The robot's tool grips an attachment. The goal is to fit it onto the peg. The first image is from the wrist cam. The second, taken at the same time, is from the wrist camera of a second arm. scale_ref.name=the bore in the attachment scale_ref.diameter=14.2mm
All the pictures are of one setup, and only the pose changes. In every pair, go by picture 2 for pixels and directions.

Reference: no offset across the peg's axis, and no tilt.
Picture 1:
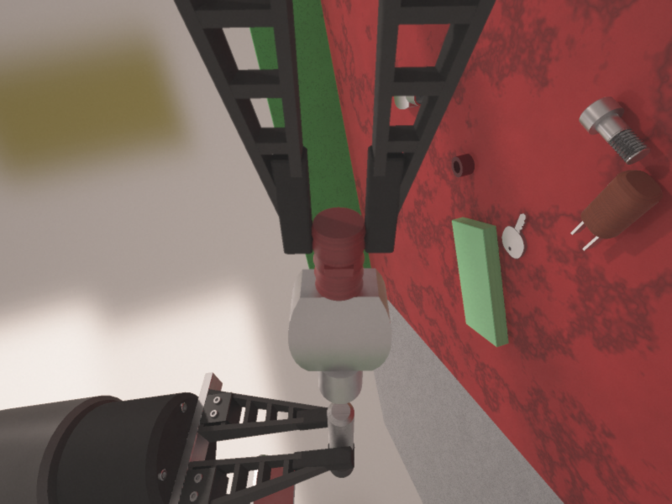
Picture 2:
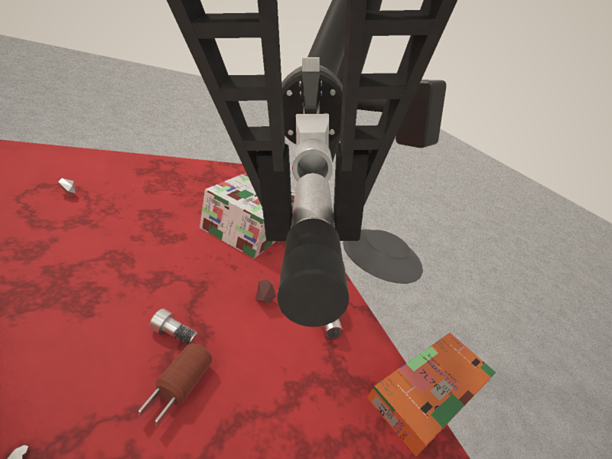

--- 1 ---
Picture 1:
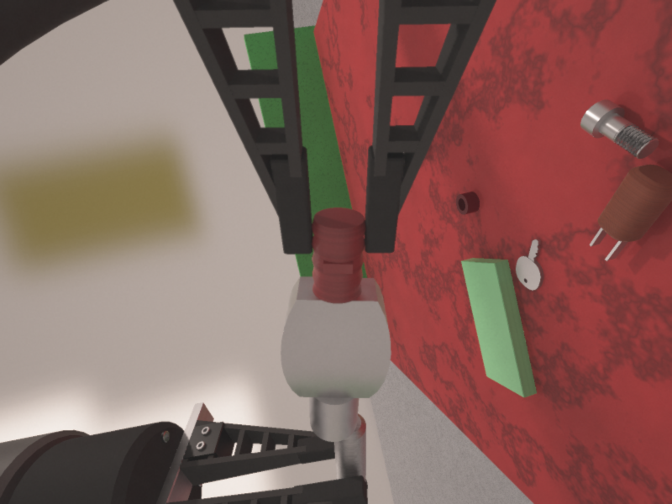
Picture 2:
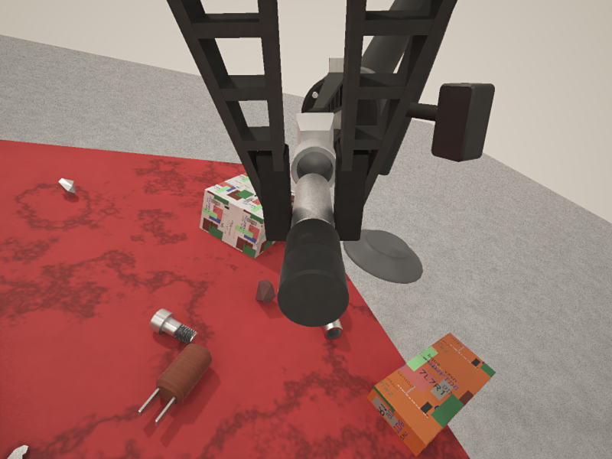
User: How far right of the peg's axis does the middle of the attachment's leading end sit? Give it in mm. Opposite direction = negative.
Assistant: 0.9

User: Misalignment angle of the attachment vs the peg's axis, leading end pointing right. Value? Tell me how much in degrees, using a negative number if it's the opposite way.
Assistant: 0

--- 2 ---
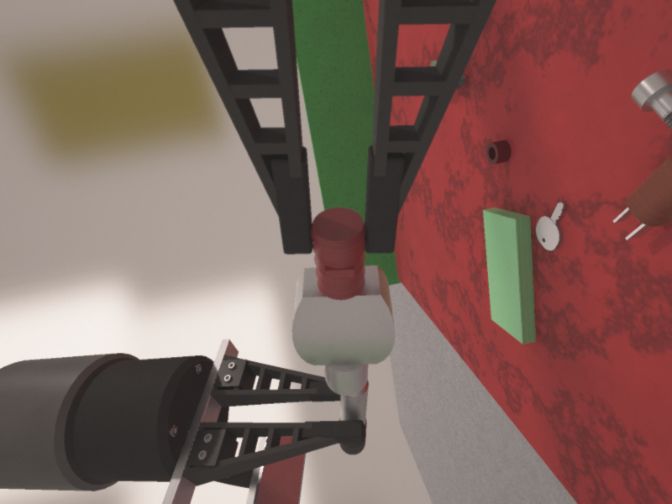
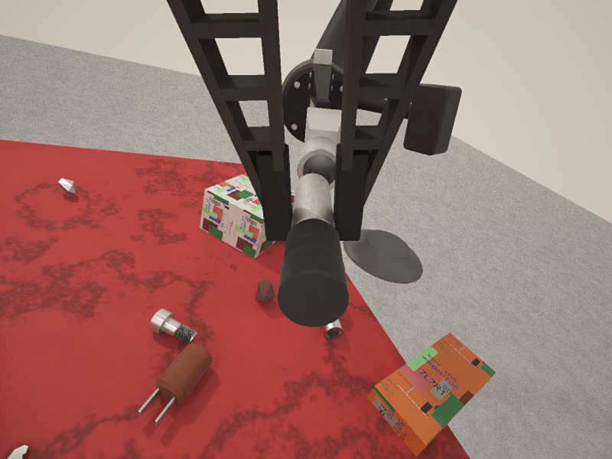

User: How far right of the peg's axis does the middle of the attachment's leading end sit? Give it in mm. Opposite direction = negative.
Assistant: 3.1

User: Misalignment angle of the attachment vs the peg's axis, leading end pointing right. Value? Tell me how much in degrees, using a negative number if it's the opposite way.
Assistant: -3

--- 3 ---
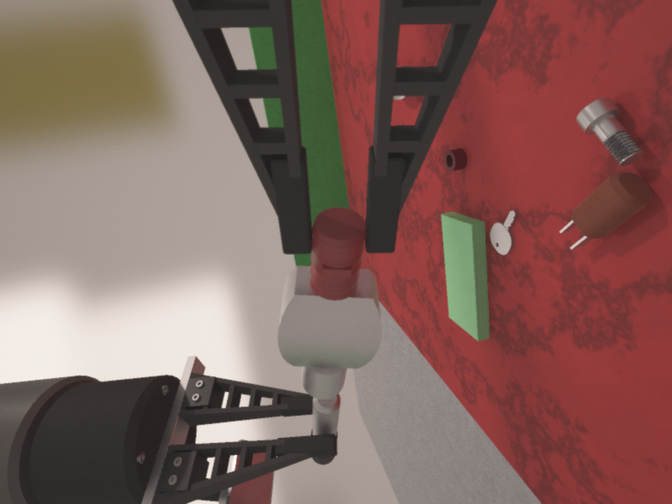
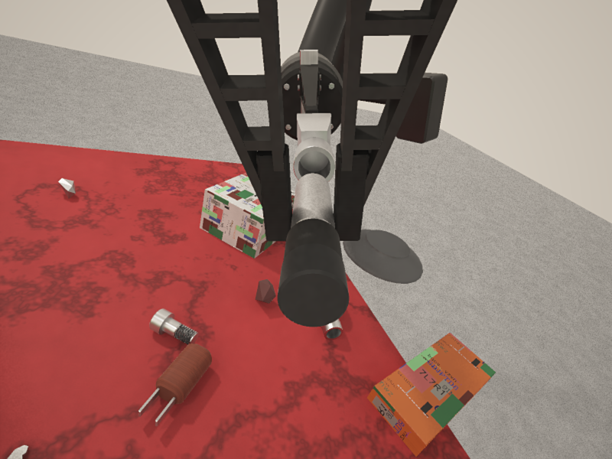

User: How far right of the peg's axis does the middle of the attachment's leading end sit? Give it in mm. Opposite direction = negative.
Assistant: 0.8

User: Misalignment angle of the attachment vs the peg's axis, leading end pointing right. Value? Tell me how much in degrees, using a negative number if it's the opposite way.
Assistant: 0

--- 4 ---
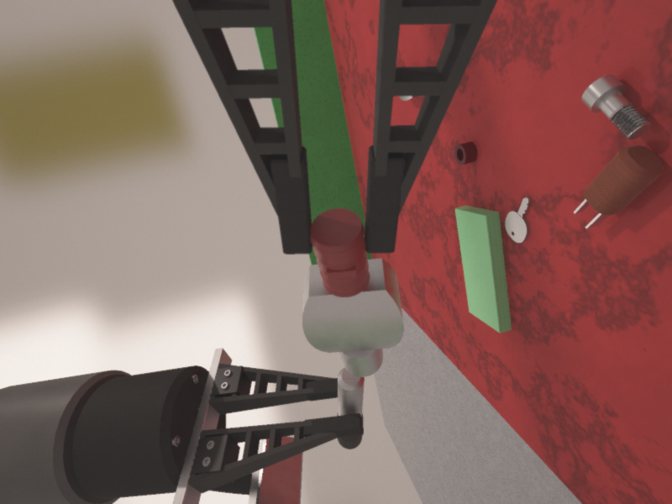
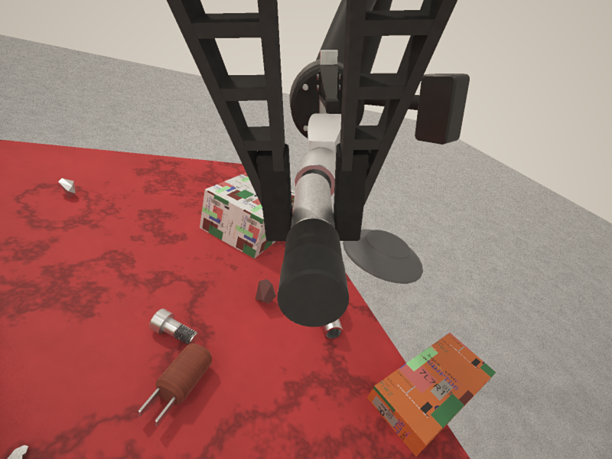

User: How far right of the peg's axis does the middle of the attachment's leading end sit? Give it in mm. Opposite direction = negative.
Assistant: 1.1

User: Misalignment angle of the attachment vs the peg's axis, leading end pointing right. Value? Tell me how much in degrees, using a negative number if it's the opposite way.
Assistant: -9
